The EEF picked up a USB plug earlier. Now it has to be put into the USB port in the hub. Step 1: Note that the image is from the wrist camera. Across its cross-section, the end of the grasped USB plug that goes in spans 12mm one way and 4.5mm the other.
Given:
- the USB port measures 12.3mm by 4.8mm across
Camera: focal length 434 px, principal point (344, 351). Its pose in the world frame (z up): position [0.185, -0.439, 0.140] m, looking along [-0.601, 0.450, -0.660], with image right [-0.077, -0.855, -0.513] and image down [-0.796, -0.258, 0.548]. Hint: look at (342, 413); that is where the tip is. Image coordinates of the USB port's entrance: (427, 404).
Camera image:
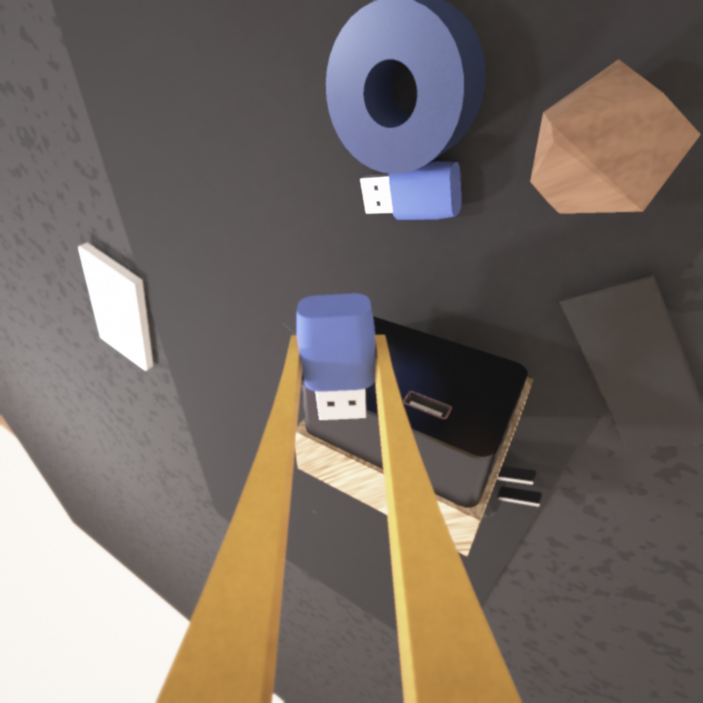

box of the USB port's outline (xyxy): [403, 391, 450, 418]
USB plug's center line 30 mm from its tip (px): (334, 315)
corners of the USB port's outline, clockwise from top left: (410, 391), (450, 407), (444, 418), (403, 402)
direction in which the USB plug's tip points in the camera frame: [0.06, 0.80, 0.60]
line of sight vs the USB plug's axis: 45°
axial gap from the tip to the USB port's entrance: 7 mm
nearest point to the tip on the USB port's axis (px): (430, 386)
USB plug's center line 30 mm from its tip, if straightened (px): (340, 317)
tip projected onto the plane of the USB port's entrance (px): (343, 431)
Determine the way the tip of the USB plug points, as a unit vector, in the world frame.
[-1.00, 0.02, 0.01]
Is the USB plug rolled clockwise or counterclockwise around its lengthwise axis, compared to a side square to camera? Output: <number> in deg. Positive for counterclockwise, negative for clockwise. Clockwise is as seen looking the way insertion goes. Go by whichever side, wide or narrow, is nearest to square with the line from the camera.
-3
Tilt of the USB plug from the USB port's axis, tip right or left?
right
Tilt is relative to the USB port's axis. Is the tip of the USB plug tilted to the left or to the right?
The tip is tilted to the right.
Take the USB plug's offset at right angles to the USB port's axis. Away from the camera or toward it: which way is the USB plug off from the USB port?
toward
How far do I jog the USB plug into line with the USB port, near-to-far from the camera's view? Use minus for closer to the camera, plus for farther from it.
+13 mm
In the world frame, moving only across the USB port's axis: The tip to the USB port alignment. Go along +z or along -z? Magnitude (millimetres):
-z, 21 mm
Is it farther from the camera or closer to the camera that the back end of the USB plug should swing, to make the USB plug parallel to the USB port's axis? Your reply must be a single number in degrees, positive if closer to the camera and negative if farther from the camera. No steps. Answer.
+2
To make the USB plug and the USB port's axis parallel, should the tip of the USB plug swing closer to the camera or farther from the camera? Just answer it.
farther
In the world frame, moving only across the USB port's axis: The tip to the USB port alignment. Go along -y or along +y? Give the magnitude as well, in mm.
-y, 16 mm
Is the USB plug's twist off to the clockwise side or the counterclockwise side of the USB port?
counterclockwise
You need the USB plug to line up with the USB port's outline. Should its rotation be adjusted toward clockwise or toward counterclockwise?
It should be adjusted toward clockwise.
